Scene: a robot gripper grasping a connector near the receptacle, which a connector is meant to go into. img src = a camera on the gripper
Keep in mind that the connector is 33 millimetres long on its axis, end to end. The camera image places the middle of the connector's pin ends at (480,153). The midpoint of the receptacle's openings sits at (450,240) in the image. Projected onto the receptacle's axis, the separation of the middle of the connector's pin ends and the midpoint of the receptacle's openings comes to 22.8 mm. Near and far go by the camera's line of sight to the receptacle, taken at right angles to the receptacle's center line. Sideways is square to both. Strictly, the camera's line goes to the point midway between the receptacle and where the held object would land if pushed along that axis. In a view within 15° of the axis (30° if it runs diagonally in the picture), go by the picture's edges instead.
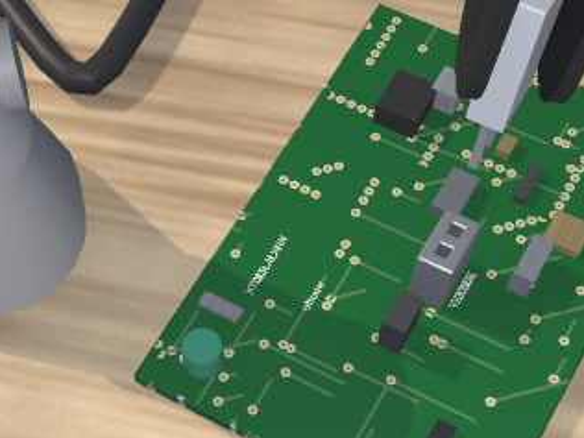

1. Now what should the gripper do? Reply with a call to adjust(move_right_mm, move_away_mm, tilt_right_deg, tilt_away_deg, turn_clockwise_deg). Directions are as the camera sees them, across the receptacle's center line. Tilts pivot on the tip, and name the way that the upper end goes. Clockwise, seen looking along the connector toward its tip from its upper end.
adjust(0.0, -0.4, 0, 0, 0)
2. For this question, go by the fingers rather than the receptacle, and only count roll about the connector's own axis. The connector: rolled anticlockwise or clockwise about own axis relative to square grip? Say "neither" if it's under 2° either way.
Clockwise
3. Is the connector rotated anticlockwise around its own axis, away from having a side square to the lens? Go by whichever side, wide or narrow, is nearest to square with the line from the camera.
No
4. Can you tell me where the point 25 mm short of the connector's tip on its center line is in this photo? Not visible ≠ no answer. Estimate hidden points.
(524,26)
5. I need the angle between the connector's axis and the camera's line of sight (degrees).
41.8°
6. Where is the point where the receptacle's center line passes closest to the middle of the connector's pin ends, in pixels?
(479,155)
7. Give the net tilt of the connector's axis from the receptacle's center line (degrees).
0.0°
